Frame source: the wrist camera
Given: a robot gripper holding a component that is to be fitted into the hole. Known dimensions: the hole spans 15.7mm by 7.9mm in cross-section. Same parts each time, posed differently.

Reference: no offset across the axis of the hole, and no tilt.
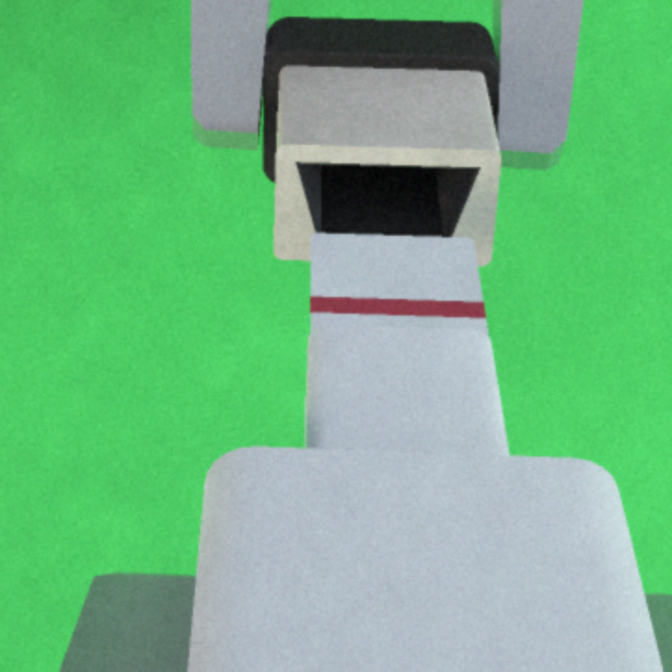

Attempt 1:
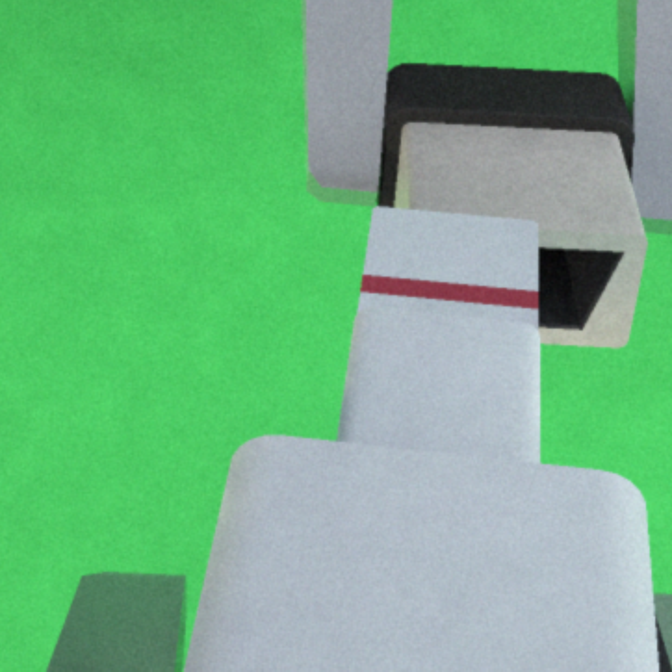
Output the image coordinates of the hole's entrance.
(520, 286)

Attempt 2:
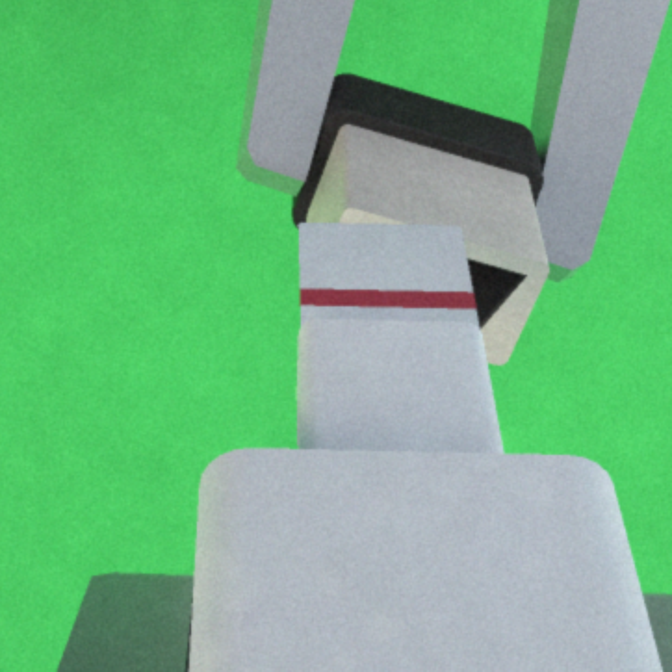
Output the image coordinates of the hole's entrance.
(427, 288)

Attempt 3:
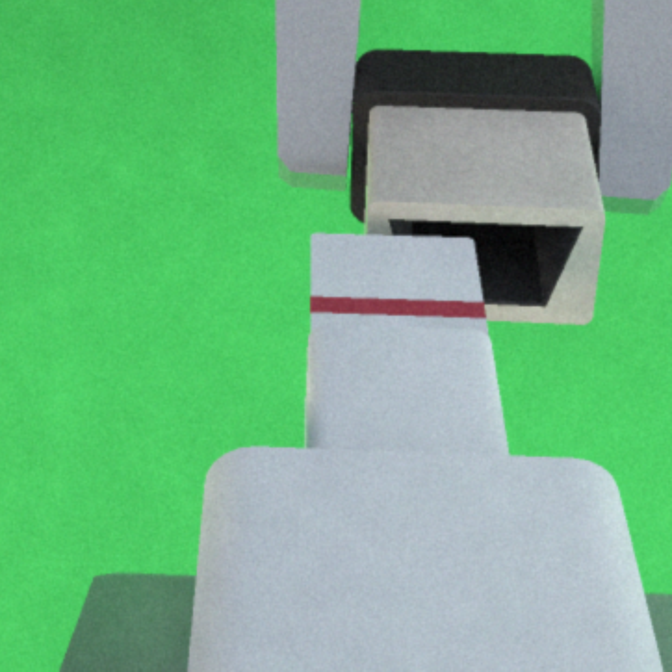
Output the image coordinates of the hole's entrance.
(481, 264)

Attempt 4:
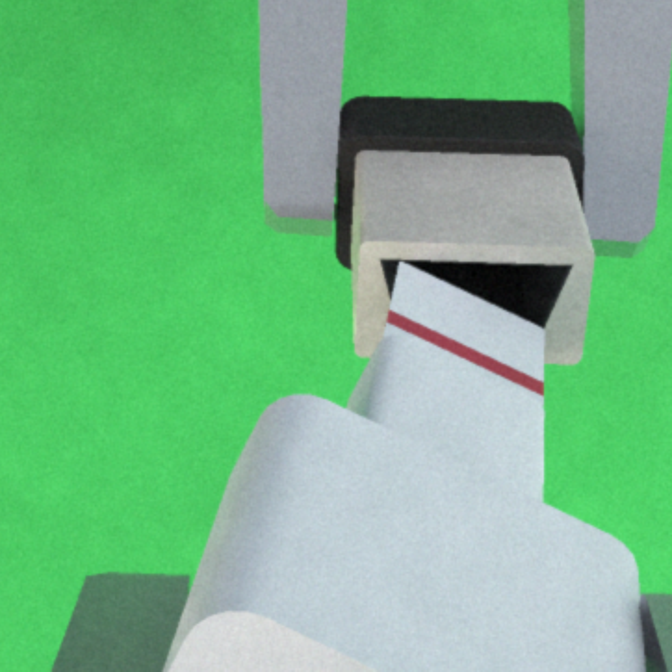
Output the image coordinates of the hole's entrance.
(472, 303)

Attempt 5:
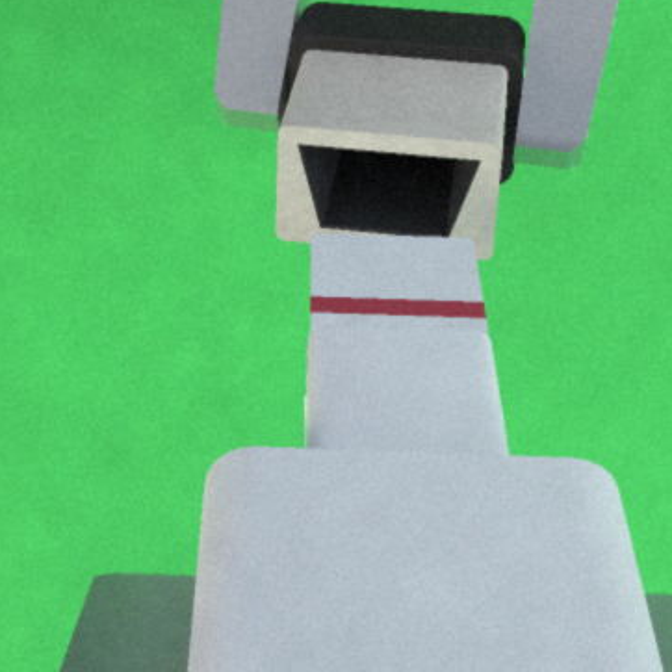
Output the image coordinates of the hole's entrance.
(386, 193)

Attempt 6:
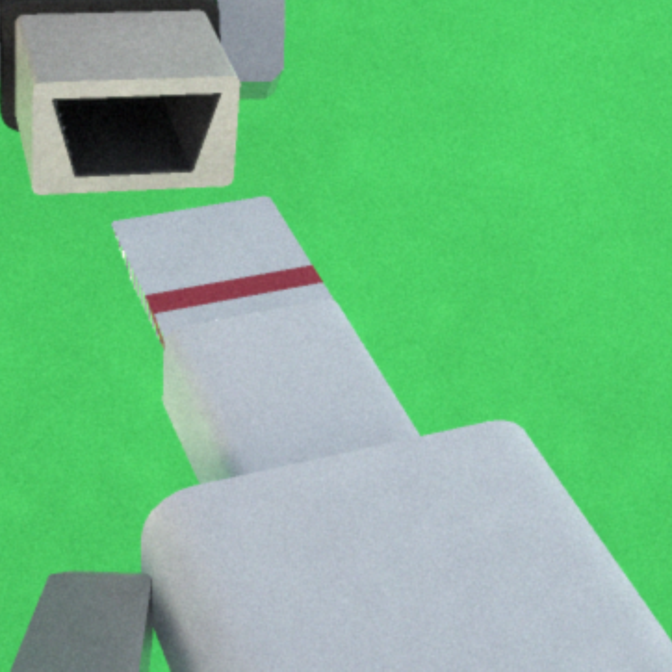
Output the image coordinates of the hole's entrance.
(135, 135)

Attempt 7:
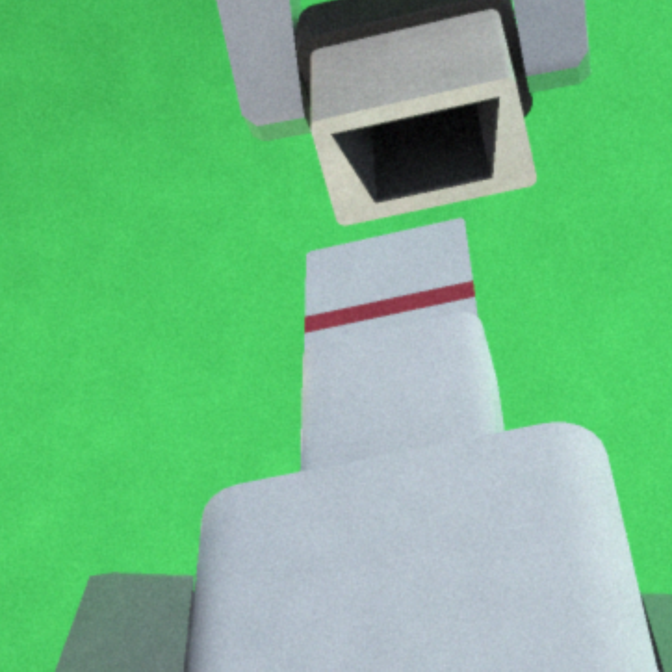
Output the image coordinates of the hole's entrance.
(424, 153)
